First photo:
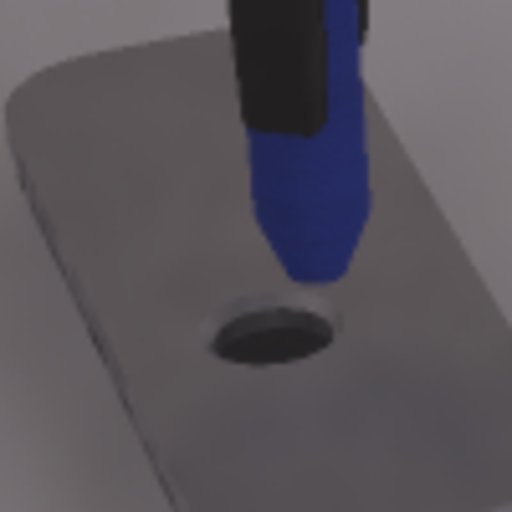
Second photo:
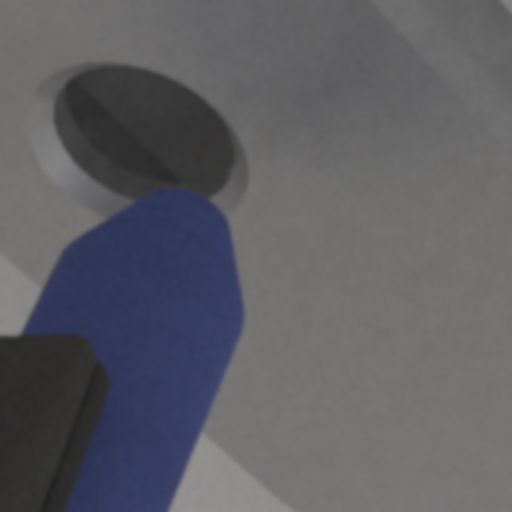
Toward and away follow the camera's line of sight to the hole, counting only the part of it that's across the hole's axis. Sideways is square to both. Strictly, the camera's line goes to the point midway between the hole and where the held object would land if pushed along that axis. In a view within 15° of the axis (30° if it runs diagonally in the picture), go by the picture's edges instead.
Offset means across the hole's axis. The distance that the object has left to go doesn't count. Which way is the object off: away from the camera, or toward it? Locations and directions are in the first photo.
toward

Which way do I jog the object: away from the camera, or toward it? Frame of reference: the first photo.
away

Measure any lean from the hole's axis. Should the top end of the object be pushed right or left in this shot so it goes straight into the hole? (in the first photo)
Left.

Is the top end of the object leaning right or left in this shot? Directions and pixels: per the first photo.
Right.

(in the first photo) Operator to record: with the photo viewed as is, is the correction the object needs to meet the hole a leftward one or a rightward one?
Leftward
